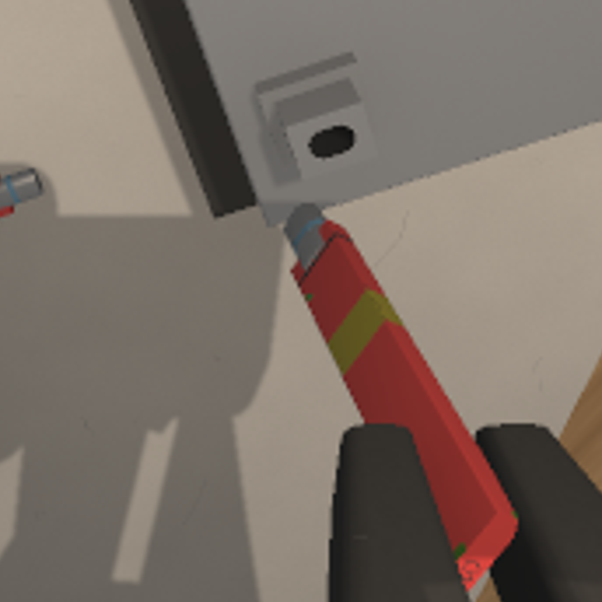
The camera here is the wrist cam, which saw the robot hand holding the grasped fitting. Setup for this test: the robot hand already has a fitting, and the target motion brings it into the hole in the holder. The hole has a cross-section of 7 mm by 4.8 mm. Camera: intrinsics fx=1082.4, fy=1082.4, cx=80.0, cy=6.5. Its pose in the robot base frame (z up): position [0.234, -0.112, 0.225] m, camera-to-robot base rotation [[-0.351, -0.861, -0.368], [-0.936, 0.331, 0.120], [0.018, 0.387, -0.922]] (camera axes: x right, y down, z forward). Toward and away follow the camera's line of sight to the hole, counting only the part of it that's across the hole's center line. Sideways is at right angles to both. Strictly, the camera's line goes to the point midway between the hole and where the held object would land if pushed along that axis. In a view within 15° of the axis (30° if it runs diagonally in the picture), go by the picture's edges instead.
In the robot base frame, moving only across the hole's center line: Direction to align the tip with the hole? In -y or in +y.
-y
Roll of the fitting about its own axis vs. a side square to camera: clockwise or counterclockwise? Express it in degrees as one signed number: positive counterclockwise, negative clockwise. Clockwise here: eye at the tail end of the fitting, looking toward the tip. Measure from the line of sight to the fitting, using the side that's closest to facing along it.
+32
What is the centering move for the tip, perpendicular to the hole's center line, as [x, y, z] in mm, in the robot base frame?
[0.3, -8.0, 0.0]
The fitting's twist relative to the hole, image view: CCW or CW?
CCW
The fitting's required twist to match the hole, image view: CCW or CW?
CW
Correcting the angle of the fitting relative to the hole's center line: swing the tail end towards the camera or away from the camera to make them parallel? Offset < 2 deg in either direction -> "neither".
neither
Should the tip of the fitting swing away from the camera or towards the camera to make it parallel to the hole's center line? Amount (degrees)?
1 deg towards
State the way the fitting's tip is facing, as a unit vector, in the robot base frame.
[-0.03, 0.09, -1.00]
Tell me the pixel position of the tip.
(302, 220)
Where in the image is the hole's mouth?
(331, 141)
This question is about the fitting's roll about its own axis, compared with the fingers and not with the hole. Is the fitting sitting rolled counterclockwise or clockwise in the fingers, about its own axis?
Clockwise
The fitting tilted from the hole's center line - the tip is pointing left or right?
Left
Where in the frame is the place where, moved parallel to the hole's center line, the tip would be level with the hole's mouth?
(280, 160)
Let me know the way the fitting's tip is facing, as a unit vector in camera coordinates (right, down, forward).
[-0.09, -0.33, 0.94]
